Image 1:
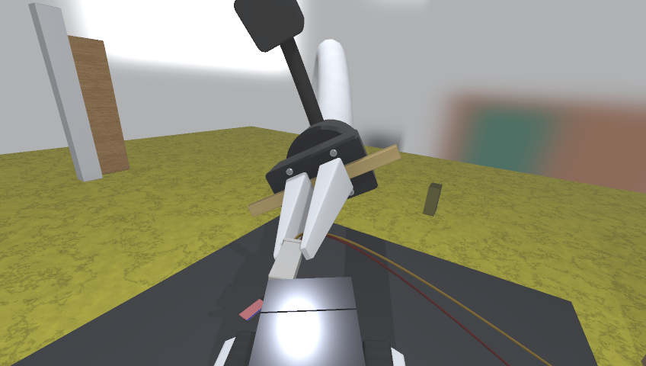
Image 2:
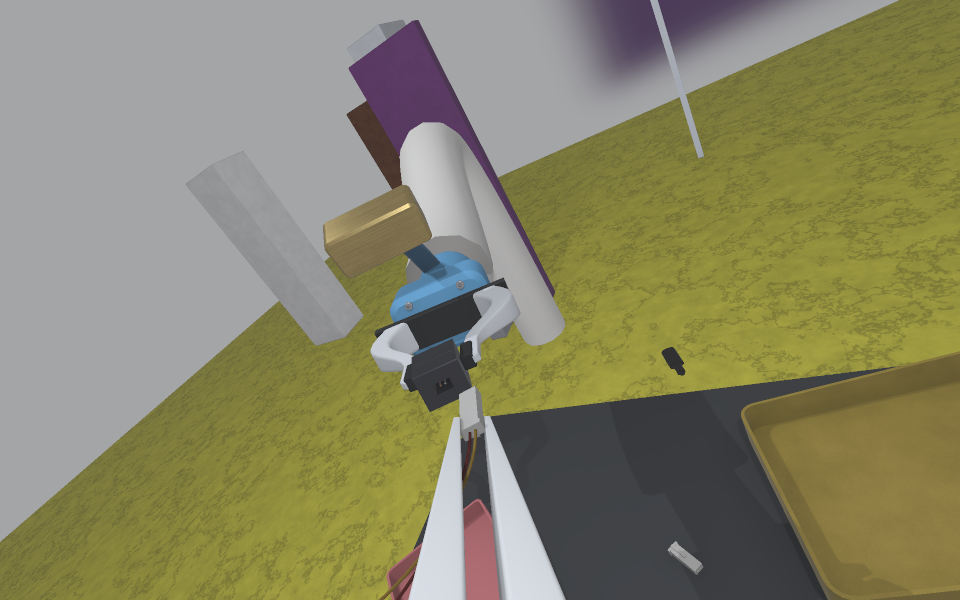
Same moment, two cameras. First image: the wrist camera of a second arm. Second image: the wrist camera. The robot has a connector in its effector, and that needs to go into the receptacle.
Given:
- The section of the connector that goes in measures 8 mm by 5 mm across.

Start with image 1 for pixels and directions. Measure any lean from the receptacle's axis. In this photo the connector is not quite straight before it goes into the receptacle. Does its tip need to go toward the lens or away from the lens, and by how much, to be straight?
Away from the lens, 4°
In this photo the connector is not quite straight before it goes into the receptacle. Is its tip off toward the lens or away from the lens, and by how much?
Toward the lens, 4°
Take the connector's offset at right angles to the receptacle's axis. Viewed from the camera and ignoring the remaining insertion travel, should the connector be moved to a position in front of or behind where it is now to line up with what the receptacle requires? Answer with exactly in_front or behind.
in_front
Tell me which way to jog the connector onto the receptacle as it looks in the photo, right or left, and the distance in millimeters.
Right, 10.0 millimeters
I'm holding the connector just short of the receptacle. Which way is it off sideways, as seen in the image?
Left.
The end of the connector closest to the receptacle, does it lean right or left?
It leans left.
